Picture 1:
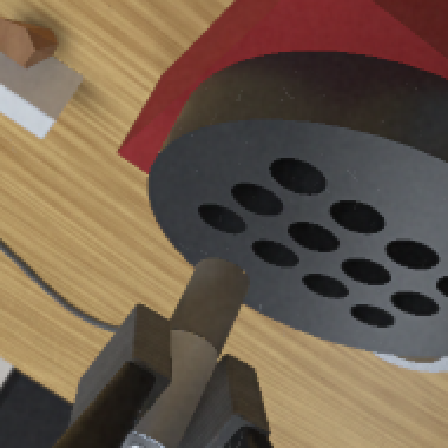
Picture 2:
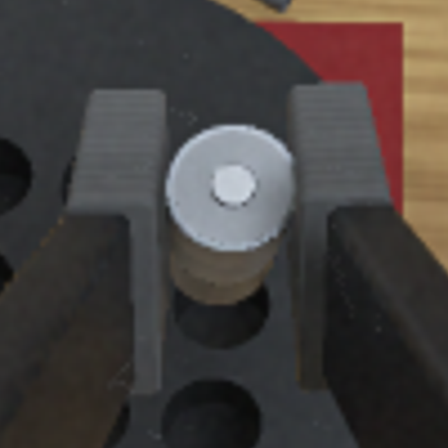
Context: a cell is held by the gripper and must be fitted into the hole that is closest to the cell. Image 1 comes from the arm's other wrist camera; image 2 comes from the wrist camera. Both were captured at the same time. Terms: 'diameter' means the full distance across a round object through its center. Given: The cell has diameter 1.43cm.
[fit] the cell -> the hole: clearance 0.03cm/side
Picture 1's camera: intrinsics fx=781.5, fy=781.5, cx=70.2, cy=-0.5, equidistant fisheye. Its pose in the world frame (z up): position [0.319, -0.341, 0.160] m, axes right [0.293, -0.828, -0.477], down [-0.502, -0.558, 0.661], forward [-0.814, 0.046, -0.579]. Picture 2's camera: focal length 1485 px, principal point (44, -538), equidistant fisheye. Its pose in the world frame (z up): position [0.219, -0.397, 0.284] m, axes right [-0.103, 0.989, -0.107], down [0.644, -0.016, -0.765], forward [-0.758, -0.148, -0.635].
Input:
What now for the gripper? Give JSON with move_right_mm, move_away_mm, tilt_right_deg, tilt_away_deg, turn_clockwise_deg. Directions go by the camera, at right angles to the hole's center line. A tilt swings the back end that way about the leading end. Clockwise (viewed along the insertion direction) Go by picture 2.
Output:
{"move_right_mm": 0.2, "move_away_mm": 0.1, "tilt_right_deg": -2, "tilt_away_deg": 11, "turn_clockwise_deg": 0}
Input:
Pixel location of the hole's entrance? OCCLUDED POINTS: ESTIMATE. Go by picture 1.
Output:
(257, 199)
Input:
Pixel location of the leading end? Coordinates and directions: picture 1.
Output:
(223, 275)
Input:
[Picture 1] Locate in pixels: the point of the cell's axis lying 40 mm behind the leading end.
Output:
(159, 410)
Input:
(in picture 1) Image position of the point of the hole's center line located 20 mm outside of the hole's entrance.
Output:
(228, 263)
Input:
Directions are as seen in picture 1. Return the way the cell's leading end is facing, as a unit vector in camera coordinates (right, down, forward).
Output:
[0.46, -0.53, 0.71]
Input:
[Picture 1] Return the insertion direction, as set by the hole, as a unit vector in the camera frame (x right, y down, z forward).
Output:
[0.48, -0.66, 0.58]
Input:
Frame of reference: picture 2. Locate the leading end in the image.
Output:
(218, 256)
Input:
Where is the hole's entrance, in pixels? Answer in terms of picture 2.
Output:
(221, 304)
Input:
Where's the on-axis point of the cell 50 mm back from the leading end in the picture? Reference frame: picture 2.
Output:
(233, 187)
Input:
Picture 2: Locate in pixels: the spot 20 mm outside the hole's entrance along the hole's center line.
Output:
(220, 263)
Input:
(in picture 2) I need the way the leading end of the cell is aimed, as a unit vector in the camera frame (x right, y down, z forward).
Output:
[0.08, 0.63, 0.77]
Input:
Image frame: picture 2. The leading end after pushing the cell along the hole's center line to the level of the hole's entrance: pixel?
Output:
(220, 305)
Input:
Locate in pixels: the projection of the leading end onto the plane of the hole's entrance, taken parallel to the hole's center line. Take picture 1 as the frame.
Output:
(257, 200)
